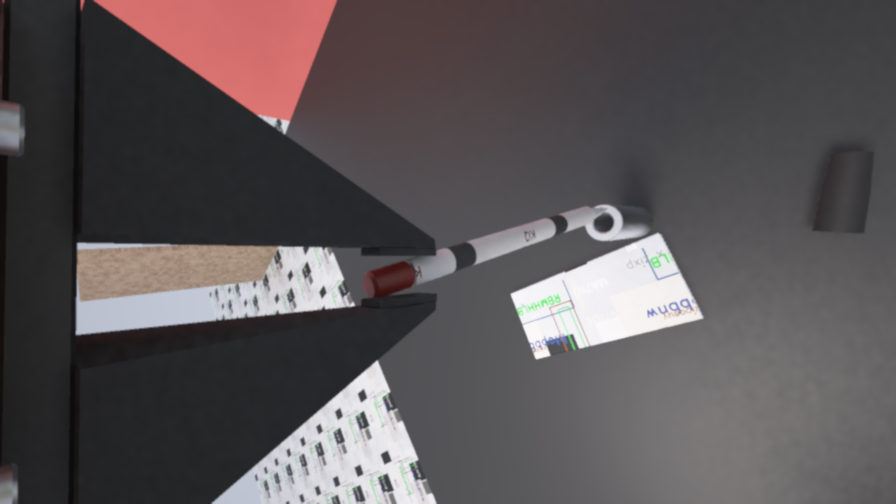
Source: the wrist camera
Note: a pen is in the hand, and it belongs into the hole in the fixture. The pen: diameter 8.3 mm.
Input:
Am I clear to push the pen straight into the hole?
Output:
No. Tilt the pen's tail end 10° toward the top of the picture and 7° nearer to the camera, pivoting on its leading end. Move the pen 7.4 mm toward the bottom of the picture and 5.0 mm further from the camera. Then slide it straight in.
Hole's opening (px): (602, 222)
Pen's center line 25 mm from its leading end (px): (580, 217)
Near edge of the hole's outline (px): (613, 223)
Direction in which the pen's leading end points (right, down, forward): [0.76, -0.23, 0.61]
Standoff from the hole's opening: 9.8 mm
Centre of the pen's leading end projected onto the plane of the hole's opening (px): (613, 209)
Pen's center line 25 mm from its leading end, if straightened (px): (587, 207)
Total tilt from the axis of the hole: 13°
